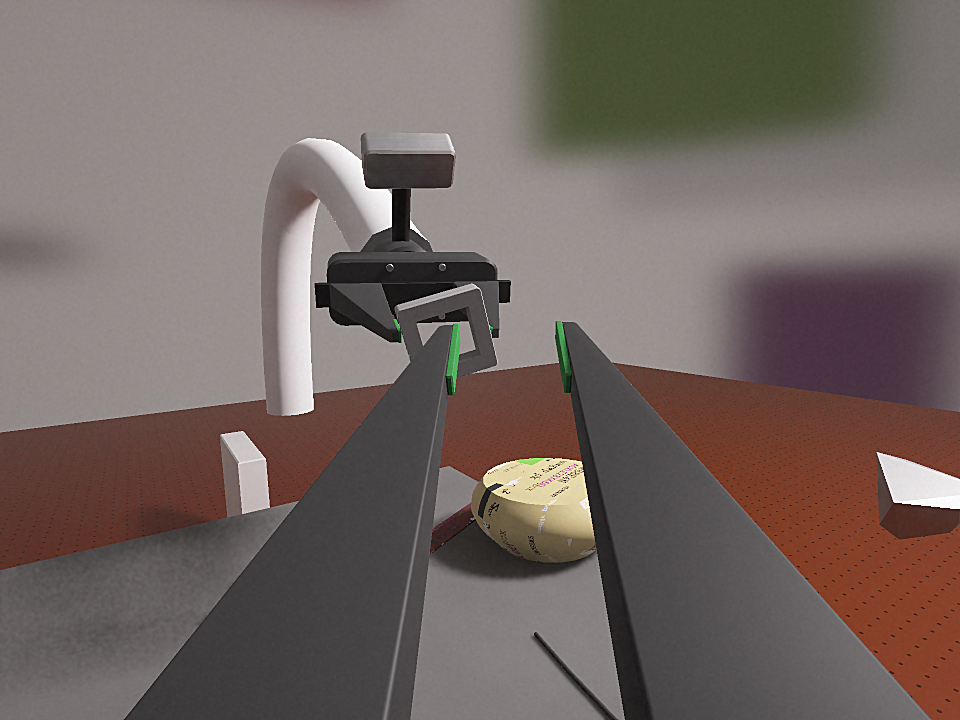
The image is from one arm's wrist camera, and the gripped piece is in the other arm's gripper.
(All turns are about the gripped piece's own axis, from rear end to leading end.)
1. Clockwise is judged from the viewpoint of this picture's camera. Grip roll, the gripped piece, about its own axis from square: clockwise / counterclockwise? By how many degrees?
15° counterclockwise
